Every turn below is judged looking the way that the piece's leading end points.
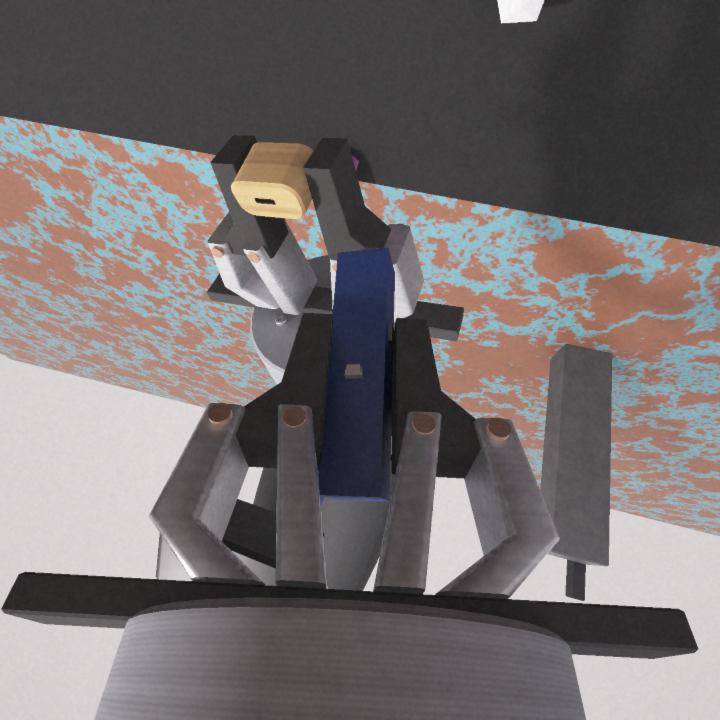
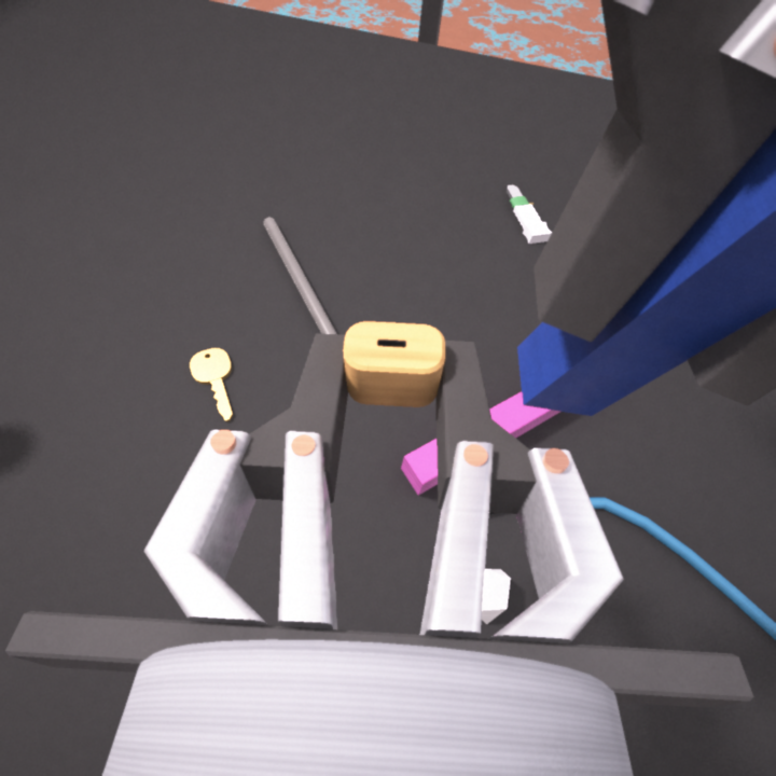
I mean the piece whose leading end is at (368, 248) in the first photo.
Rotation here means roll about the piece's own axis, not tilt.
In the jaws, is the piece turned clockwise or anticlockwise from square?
Anticlockwise
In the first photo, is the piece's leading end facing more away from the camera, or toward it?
Away
